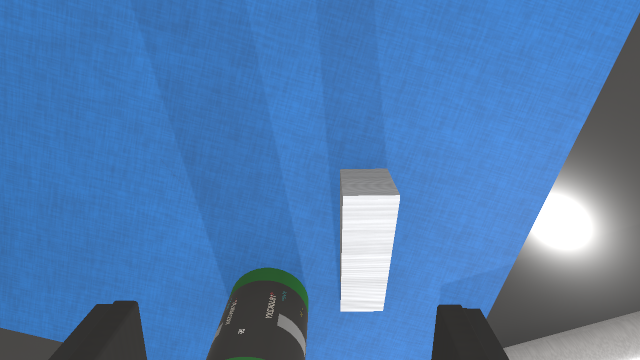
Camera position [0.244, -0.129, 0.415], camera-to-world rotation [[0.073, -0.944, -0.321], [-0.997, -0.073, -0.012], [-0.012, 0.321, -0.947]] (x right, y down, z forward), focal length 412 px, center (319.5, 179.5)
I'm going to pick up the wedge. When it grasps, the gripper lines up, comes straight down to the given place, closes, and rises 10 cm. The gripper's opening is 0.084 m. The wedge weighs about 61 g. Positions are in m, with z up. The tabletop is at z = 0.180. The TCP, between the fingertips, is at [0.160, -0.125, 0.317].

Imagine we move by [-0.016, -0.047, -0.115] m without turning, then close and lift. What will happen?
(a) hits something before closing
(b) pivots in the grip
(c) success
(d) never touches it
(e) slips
c

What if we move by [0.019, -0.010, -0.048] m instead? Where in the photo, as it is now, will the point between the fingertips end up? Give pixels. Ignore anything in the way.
[326, 216]

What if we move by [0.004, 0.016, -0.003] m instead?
[235, 317]

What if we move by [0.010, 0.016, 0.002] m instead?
[230, 312]
